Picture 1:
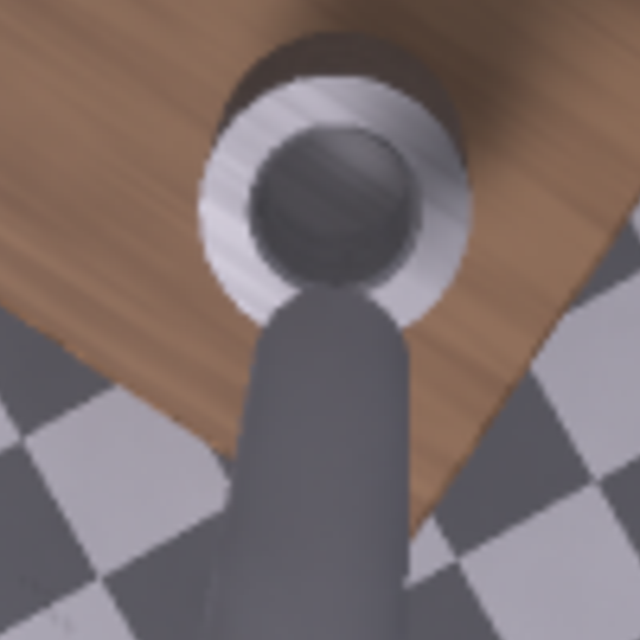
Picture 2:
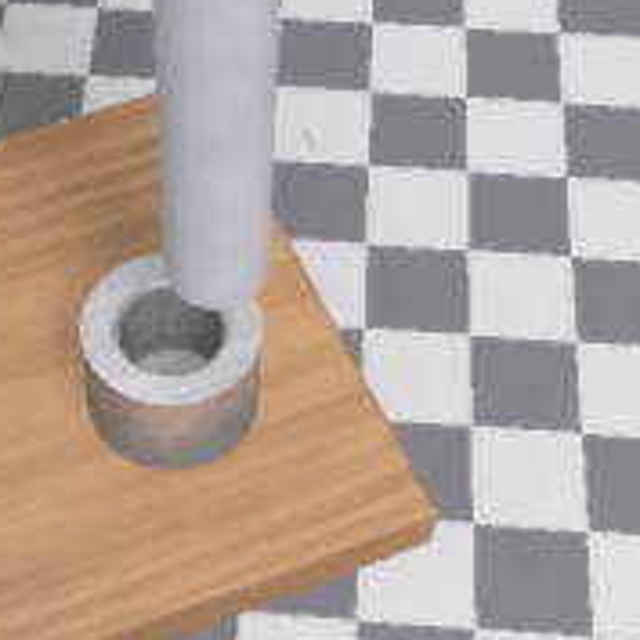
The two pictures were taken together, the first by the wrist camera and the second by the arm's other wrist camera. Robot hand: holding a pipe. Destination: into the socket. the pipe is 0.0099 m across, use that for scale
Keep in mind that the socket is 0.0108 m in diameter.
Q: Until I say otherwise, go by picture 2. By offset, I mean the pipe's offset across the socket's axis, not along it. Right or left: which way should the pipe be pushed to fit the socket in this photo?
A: It should be pushed to the left.
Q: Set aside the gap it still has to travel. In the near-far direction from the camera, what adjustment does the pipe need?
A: Move it farther from the camera.
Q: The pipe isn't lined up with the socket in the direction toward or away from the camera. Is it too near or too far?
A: Too near
